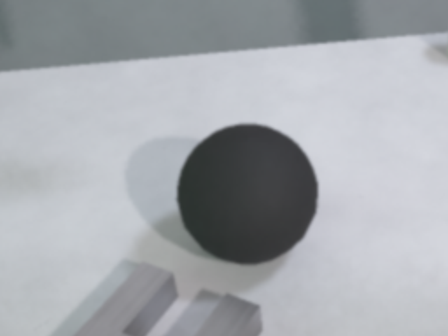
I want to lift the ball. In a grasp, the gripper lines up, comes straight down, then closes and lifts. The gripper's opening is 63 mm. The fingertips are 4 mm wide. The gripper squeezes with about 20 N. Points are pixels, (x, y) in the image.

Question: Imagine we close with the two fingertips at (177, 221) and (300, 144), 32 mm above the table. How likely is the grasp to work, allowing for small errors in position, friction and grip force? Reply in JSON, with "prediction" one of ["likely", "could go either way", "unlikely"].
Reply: {"prediction": "likely"}
